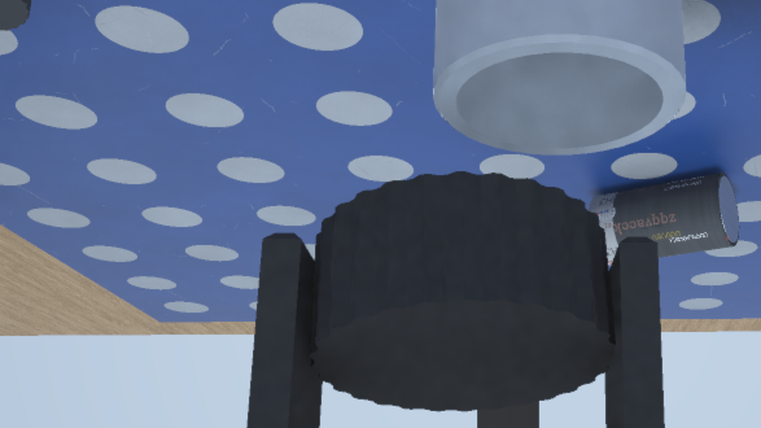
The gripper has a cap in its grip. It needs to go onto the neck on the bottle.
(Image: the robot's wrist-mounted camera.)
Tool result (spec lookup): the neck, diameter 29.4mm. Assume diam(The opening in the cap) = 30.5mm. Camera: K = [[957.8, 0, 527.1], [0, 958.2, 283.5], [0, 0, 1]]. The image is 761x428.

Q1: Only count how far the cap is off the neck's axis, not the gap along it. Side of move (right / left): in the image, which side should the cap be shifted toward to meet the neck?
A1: Right
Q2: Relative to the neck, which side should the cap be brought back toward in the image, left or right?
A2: Right
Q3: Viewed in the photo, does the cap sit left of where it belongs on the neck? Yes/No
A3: Yes
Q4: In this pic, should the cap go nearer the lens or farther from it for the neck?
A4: Nearer
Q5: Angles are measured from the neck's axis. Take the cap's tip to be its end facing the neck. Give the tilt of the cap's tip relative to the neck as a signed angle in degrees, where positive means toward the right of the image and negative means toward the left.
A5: -3°
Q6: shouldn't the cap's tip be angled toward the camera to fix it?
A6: yes
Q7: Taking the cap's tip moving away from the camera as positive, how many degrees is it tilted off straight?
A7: 9°
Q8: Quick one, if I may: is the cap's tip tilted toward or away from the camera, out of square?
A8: Away
